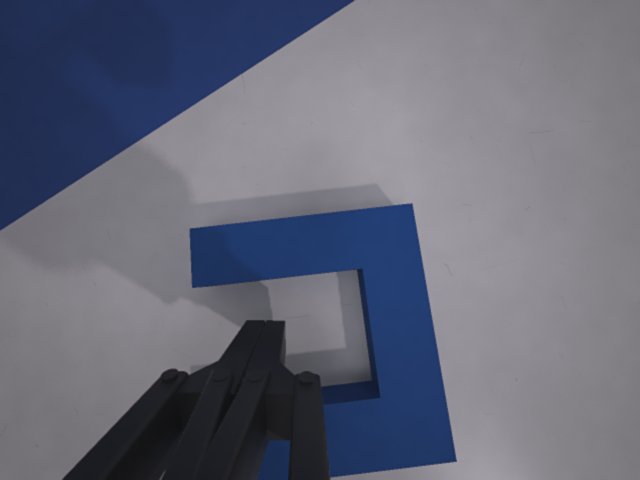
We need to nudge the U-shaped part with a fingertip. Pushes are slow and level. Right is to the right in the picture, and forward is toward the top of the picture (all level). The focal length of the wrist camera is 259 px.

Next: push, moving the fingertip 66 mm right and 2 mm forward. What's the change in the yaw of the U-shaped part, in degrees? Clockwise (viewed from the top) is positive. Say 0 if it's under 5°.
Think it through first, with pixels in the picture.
The push goes from (266, 336) to (415, 332).
In the picture, it goes mostly right.
The center of mass is at (331, 331).
The push's line passes through the center of mass.
Pushing right, through the center of mass, slides it with almost no turn.
Answer: 0
